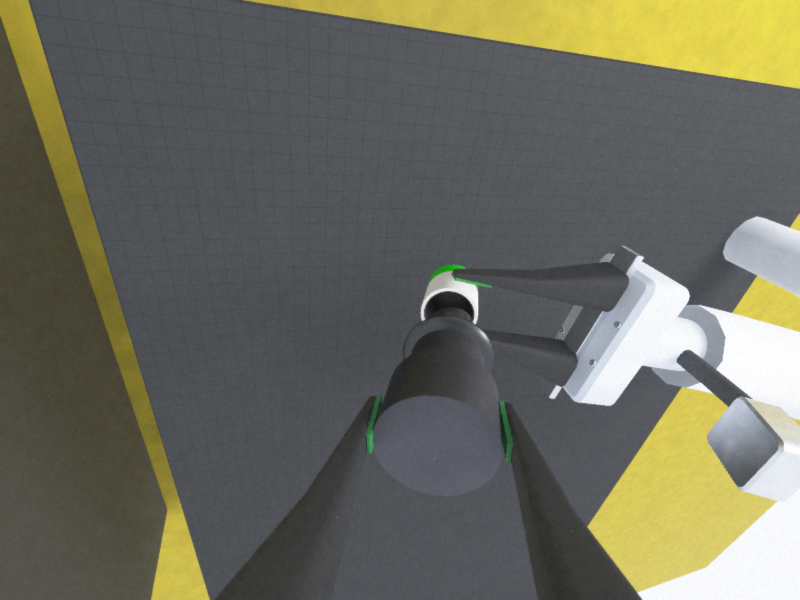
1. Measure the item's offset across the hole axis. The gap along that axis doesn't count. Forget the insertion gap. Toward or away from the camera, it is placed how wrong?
Too far away from the camera
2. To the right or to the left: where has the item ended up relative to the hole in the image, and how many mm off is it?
To the right, 2.5 mm
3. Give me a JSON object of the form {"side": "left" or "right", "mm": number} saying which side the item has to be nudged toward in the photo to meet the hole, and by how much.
{"side": "left", "mm": 2.5}
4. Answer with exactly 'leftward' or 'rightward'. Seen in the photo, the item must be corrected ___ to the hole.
leftward
